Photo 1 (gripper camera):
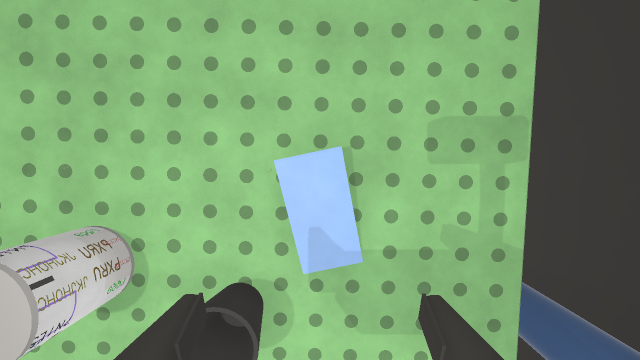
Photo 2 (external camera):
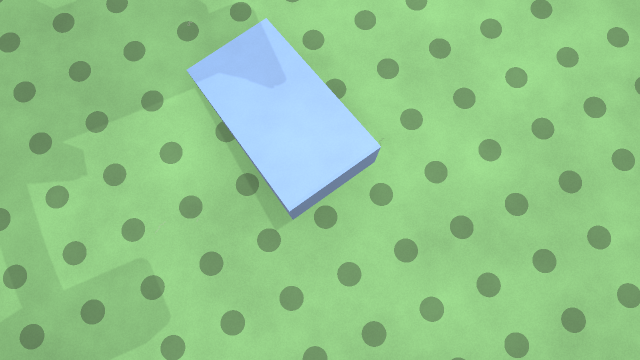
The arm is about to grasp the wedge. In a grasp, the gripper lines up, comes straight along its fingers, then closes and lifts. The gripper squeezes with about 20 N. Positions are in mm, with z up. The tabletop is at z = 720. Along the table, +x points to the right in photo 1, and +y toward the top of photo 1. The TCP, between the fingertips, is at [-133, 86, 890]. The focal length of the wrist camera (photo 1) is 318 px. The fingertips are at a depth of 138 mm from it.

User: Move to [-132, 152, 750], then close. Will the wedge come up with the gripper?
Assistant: Yes.

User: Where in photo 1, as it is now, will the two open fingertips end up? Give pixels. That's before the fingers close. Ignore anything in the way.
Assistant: [264, 156] and [373, 156]

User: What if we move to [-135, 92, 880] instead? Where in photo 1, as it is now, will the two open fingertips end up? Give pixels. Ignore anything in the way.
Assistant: [209, 281] and [410, 282]

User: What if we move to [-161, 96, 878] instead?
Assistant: [156, 270] and [353, 270]

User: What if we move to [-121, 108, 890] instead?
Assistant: [233, 252] and [450, 253]

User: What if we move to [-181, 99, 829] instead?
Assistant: [165, 239] and [314, 239]
